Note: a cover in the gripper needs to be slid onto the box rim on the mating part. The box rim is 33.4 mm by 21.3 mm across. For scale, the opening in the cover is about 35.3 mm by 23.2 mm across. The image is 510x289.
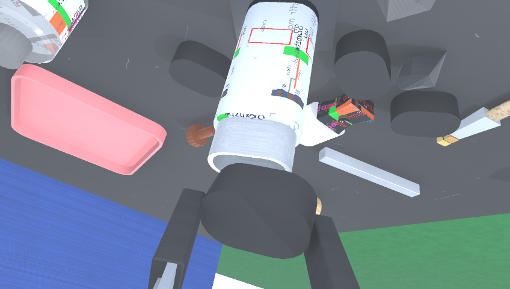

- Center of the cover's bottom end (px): [265, 195]
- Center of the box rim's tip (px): [248, 168]
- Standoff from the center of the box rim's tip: 10 mm
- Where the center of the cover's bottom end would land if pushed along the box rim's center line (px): [269, 171]
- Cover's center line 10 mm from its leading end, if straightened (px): [260, 220]
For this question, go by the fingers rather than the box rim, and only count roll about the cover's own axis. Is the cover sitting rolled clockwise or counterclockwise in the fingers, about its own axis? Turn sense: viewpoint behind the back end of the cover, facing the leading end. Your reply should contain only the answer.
Counterclockwise
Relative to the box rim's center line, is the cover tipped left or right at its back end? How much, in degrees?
9° left
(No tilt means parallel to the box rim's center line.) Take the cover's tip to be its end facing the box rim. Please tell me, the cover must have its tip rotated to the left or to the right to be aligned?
To the left.
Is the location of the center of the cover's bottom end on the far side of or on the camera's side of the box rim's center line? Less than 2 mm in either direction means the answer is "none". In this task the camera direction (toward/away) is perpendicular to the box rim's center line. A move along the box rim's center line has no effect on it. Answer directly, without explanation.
none
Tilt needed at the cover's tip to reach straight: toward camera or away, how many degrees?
Toward, 25°
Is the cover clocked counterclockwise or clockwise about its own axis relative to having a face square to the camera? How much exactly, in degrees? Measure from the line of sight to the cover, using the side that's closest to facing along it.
15° counterclockwise
